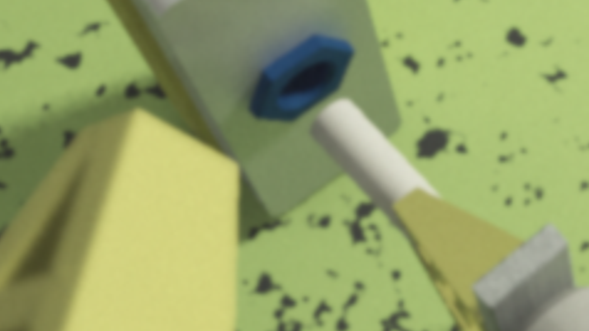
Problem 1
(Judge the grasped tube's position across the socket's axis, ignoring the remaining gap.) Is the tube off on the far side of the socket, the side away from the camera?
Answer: Yes

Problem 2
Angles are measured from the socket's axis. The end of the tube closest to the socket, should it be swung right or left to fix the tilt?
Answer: It should be swung right.
